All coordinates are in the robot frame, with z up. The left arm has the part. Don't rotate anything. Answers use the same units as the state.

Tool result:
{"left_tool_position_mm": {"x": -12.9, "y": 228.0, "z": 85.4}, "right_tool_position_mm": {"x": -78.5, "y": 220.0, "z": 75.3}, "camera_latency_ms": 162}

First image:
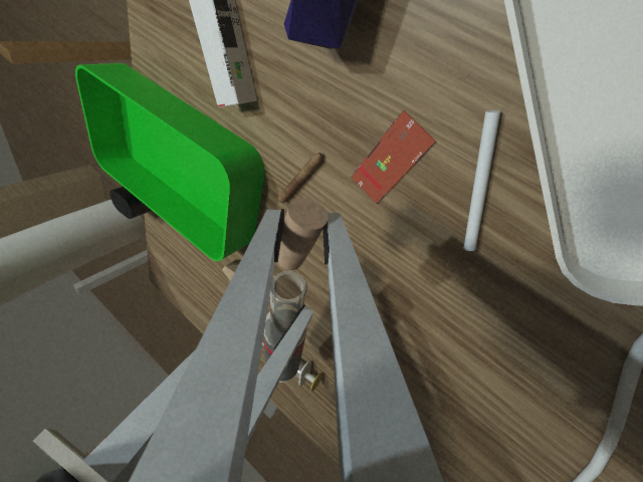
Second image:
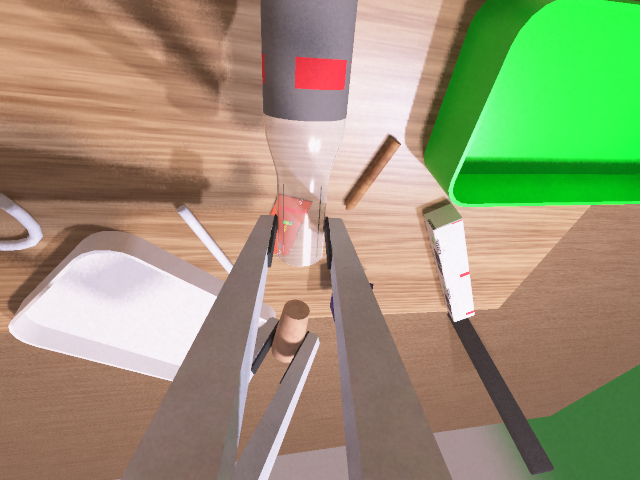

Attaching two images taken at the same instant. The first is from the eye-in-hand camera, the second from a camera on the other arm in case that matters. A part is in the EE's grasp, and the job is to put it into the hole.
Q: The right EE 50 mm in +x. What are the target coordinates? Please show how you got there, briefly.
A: Now at {"x": -78.5, "y": 220.0, "z": 75.3}
Move by {"x": 50.0, "y": 0.0, "z": 0.0}
x: -78.5 + 50.0 = -28.5
y: 220.0 + 0.0 = 220.0
z: 75.3 + 0.0 = 75.3
So: {"x": -28.5, "y": 220.0, "z": 75.3}
